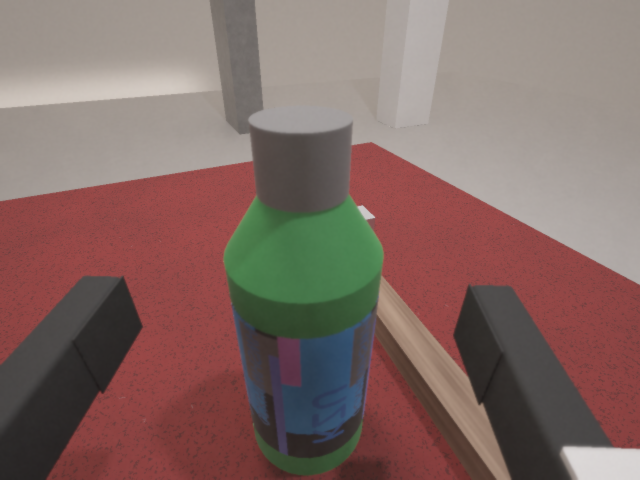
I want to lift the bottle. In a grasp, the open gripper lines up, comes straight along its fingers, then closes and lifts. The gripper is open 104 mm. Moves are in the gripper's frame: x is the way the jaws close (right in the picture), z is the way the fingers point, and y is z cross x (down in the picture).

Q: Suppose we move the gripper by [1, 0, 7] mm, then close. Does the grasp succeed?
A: Yes.
